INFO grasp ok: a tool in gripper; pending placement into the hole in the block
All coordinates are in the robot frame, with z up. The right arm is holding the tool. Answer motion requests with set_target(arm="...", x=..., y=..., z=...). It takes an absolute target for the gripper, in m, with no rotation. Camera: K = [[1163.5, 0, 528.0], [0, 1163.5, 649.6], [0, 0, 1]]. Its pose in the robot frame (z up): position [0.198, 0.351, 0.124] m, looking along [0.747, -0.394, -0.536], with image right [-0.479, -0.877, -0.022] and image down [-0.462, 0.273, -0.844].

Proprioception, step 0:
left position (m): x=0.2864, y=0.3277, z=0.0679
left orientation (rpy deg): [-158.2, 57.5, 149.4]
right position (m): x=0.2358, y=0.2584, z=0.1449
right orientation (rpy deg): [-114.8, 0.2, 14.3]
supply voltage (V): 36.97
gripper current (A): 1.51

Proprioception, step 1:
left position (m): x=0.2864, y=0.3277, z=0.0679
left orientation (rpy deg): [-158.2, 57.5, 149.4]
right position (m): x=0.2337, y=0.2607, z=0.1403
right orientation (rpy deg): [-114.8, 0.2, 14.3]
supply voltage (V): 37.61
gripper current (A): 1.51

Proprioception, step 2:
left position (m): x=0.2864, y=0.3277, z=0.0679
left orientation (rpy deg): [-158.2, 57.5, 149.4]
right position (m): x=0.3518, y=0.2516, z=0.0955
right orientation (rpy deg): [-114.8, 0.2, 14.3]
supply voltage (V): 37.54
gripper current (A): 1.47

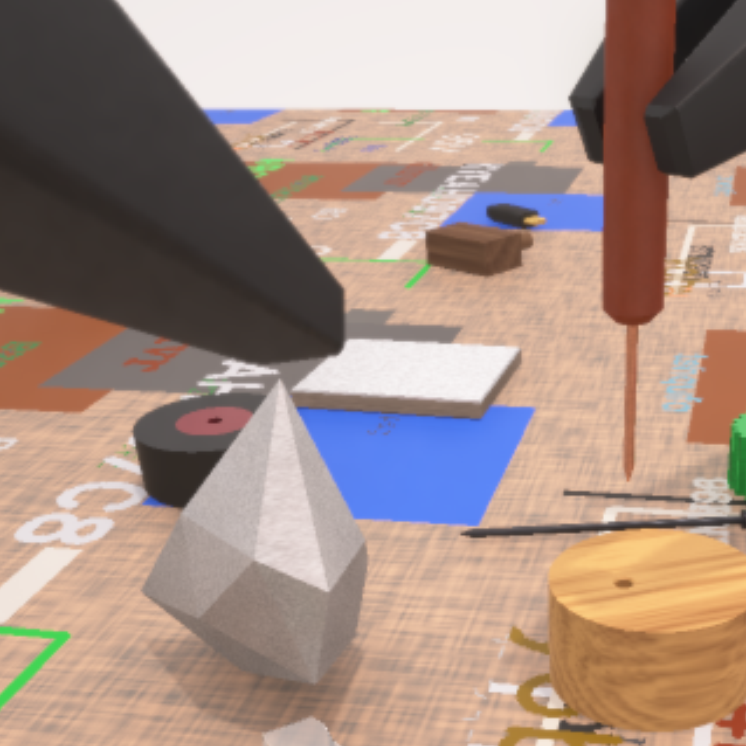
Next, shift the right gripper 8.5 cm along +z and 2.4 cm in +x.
set_target(arm="right", x=0.3758, y=0.2516, z=0.1805)
